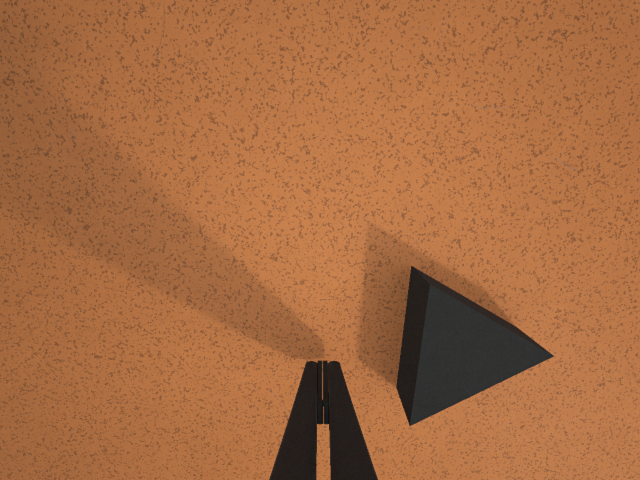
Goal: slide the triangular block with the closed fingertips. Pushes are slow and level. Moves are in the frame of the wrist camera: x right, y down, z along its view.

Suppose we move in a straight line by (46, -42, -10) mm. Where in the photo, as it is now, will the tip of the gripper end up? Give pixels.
(424, 286)

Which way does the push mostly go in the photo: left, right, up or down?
right

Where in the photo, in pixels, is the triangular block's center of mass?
(451, 342)

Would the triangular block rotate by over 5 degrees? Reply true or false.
true
